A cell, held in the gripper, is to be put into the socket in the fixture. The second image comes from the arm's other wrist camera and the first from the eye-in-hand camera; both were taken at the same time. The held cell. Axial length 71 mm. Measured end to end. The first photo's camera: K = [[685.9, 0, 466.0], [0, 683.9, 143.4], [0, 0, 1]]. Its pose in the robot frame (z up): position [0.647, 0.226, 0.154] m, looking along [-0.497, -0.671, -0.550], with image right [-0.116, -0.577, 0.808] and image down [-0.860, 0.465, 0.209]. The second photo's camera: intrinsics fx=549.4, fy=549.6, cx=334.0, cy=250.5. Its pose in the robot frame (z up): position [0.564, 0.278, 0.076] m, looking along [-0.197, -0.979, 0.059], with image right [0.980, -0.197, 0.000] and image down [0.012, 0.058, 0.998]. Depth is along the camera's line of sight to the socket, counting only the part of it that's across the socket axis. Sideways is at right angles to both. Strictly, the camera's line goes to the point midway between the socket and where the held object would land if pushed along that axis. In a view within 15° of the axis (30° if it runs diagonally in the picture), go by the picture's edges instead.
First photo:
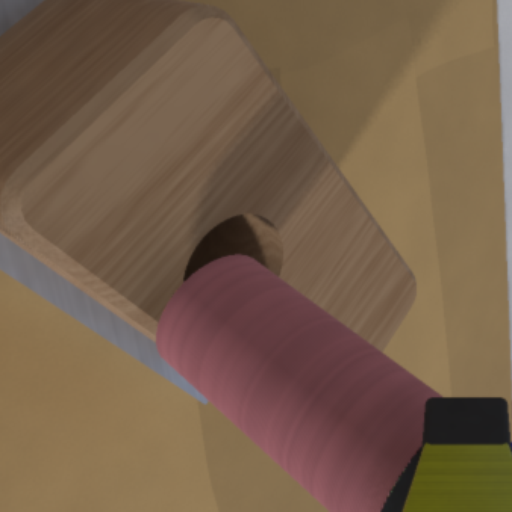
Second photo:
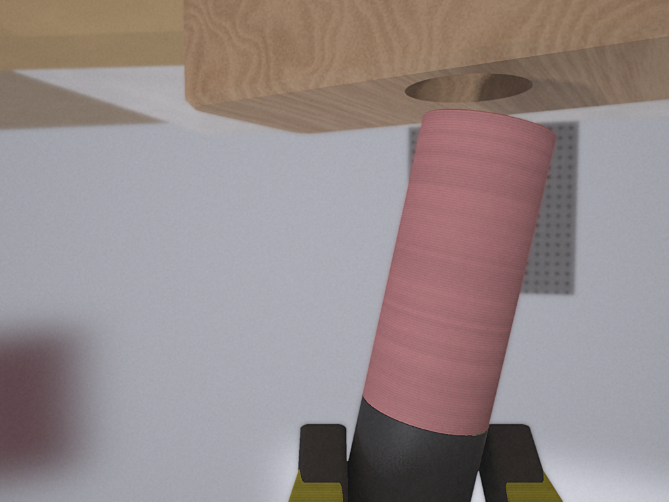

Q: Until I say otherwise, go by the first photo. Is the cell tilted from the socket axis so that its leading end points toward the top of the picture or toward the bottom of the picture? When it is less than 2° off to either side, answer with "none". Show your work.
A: Leading end at (212,308)
30 mm back along its center line: (337,410)
If it were straight, that would be at (337,379)
The difference has a component of 29.4 px toward the bottom of the picture
At about 7.34 px/mm, that's 29.4 / 7.34 = 4.0 mm
Its tail end leans asin(4.0 / 30) = 8° that way, so its leading end points toward the top of the picture
=> Up
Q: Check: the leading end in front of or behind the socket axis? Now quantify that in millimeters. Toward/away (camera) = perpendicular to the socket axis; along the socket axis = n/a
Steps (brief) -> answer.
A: The first photo: leading end at (212,308), socket at (236,270)
The second photo: leading end at (488,125), socket at (467,89)
Let g be the gap along the axis, d the offset away from the first photo's camera, and s the offset downward in the first photo
s ≈ 7.6 mm
In the first photo it looks -0.3 mm out along the axis: 0.68 g + 0.73 d - 0.03 s = -0.3
In the second photo it looks 5.7 mm out along the axis: 0.98 g + 0.1 d - 0.19 s = 5.7
Solving: g = 8.1 mm, d = -7.6 mm
=> 7.6 mm in front
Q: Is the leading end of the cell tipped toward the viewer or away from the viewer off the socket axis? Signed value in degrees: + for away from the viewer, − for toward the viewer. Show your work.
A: If it were straight, the cell would be seen about 43° from end-on
It's seen about 53° from end-on
Its tail end leans 53 - 43 = 10° away from the viewer, so its leading end points toward the viewer
=> -10
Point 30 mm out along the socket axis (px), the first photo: (350,327)
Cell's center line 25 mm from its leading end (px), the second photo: (453,277)
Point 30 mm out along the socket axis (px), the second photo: (464,256)
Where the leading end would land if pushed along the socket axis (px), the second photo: (488,73)
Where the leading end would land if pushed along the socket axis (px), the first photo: (183,293)
